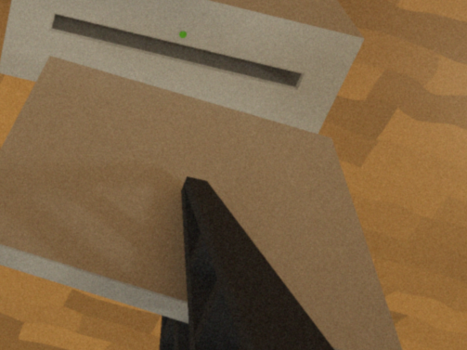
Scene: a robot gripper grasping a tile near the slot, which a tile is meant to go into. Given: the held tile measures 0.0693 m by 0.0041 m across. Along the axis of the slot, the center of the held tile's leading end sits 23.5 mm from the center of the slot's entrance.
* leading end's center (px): (186, 102)
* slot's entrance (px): (176, 52)
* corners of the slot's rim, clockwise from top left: (54, 14), (302, 74), (295, 88), (51, 29)
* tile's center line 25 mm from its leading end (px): (183, 165)
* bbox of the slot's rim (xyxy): [51, 14, 302, 88]
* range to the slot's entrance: 16.9 cm
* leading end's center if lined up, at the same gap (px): (181, 98)
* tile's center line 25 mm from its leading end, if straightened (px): (194, 170)
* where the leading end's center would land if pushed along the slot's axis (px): (181, 55)

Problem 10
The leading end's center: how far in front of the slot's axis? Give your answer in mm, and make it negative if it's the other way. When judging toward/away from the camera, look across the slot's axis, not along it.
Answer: -1

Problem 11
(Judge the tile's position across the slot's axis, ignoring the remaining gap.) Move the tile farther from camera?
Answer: No

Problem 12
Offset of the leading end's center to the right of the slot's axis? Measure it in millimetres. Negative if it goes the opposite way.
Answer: 1

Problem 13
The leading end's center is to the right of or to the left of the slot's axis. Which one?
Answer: right

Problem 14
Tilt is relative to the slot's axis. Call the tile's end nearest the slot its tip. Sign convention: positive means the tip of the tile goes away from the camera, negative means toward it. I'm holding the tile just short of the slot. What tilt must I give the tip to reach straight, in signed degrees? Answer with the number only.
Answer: -3

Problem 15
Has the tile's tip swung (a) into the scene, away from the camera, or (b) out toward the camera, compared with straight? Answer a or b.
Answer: a

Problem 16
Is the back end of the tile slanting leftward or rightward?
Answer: It slants leftward.

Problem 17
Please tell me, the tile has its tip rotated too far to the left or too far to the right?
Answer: Too far to the right.
